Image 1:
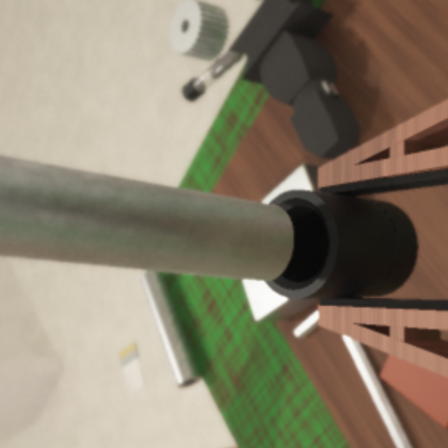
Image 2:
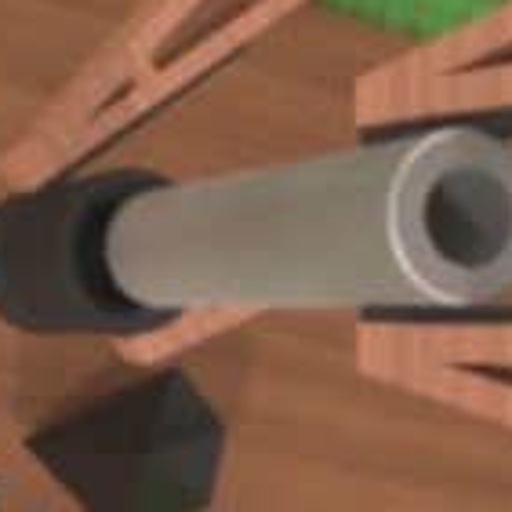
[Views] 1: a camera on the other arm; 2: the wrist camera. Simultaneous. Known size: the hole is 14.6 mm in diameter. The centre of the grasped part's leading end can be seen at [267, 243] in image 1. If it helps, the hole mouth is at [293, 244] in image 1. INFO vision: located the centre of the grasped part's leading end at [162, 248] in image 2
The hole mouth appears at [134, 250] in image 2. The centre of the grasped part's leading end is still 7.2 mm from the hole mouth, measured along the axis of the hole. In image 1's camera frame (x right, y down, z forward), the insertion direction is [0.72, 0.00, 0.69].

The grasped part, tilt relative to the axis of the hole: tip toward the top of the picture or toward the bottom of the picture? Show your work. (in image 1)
Tip at [267, 243]
30 mm back along its center line: [121, 222]
If it were straight, that would be at [134, 235]
The difference has a component of 12.2 px toward the top of the picture
At about 6.49 px/mm, that's 12.2 / 6.49 = 1.9 mm
Its rear end leans asin(1.9 / 30) = 4° that way, so its tip points toward the bottom of the picture
Answer: down

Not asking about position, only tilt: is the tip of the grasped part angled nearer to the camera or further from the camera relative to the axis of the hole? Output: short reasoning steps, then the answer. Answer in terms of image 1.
If it were straight, the grasped part would be seen about 43° from end-on
It's seen about 50° from end-on
Its rear end leans 50 - 43 = 7° further from the camera, so its tip points nearer to the camera
Answer: nearer
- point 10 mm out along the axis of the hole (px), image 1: [257, 242]
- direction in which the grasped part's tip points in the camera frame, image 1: [0.80, 0.07, 0.59]
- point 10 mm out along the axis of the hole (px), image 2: [173, 246]
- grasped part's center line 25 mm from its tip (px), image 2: [242, 240]
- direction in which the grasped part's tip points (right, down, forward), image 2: [-0.34, 0.01, 0.94]
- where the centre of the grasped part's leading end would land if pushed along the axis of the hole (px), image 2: [135, 251]
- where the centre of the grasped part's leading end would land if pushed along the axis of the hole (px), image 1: [293, 244]
